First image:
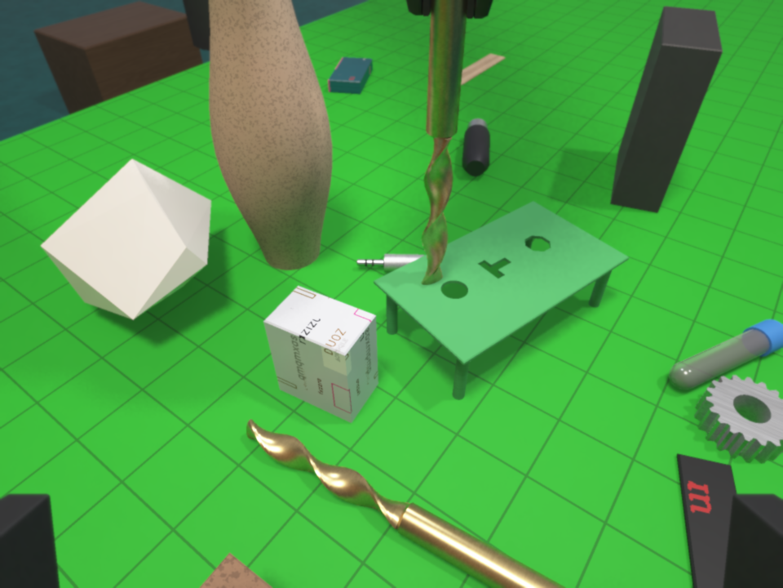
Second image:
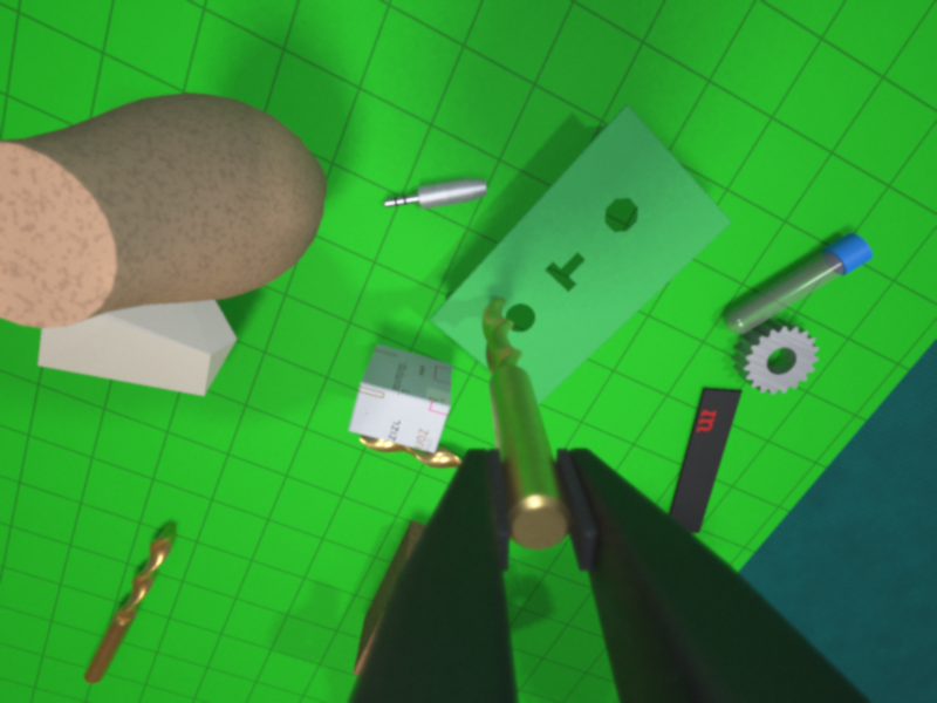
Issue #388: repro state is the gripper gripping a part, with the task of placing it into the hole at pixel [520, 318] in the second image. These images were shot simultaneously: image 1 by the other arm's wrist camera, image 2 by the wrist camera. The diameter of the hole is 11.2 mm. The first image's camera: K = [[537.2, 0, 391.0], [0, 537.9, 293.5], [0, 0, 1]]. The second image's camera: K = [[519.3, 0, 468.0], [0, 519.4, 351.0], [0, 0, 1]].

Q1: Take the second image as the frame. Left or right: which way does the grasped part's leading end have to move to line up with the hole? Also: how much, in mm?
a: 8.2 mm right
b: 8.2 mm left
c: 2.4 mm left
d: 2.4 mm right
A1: a
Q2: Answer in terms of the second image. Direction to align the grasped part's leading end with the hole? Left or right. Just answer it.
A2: right
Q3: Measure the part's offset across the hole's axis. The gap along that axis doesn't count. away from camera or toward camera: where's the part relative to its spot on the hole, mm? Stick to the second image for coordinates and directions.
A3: toward camera, 6.7 mm
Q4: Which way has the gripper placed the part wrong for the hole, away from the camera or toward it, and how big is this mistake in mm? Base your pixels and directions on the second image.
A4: Toward the camera, 6.7 mm.
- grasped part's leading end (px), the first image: (432, 279)
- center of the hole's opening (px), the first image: (454, 289)
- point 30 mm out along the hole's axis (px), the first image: (460, 229)
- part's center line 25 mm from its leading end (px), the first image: (435, 230)
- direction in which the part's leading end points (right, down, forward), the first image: [0.00, 0.73, 0.68]
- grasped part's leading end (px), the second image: (494, 307)
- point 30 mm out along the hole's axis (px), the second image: (530, 347)
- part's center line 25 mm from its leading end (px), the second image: (498, 330)
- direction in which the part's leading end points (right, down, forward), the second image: [-0.01, -0.37, 0.93]
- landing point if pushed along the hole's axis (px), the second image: (494, 307)
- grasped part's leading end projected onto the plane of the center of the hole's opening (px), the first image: (432, 280)
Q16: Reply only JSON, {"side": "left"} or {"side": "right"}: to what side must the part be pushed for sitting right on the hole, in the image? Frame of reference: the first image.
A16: {"side": "right"}
